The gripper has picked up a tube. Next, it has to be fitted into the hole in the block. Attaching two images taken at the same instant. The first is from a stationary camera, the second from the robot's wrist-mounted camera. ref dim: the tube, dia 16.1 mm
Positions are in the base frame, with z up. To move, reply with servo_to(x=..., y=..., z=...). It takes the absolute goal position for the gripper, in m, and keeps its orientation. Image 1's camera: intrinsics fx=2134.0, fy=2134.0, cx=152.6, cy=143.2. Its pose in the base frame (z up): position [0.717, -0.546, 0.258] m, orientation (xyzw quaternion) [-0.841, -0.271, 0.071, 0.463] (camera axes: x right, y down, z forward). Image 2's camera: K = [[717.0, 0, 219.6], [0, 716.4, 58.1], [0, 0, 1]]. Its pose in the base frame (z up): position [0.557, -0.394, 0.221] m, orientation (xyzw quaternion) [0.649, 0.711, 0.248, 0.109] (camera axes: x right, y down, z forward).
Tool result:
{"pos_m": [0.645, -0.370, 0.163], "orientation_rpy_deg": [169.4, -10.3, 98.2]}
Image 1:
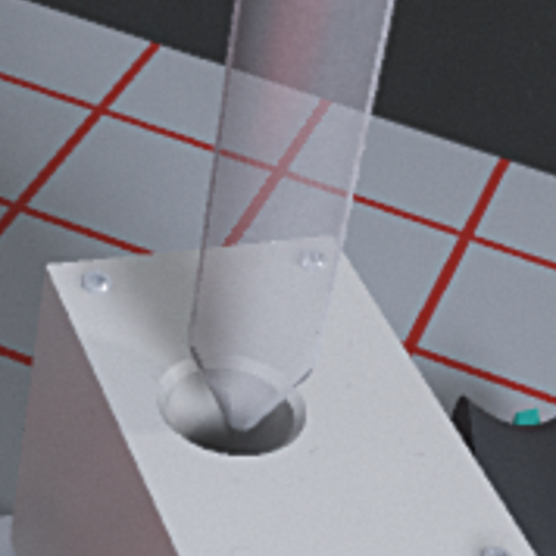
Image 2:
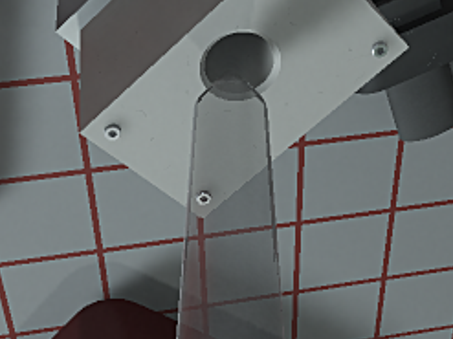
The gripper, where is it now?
[0.645, -0.370, 0.163]

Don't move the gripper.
servo_to(x=0.645, y=-0.370, z=0.163)

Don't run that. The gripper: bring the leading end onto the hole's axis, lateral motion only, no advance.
servo_to(x=0.642, y=-0.368, z=0.163)

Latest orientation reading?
[169.4, -10.3, 98.2]
